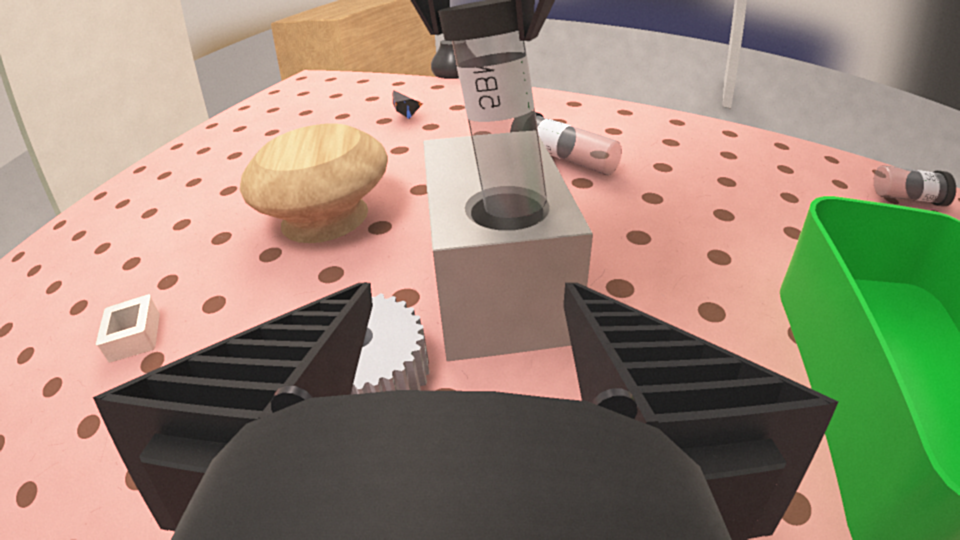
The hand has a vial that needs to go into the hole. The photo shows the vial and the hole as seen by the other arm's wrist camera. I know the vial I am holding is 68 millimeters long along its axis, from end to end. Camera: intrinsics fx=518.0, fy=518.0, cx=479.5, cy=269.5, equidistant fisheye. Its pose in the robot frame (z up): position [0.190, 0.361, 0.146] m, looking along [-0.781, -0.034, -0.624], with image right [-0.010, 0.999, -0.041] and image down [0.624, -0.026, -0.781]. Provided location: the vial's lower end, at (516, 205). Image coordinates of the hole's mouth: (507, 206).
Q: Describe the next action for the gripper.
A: Swing the vial's tail end 8° right and 5° towards the camera, pivoting on its tip. Move the vial 3 mm left and 2 mm away from the camera. Then push it straight in.
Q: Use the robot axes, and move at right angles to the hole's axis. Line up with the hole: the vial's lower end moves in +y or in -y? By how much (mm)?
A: -y, 3 mm
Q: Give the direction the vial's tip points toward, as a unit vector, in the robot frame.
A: [0.10, 0.14, -0.99]
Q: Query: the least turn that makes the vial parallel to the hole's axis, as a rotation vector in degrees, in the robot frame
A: [-8, 6, 0]
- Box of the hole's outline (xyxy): [470, 188, 543, 227]
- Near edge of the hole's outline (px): (507, 227)
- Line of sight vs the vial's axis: 64°
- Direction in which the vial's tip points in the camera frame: [0.17, 0.83, 0.53]
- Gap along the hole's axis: 2 mm
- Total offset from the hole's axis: 4 mm
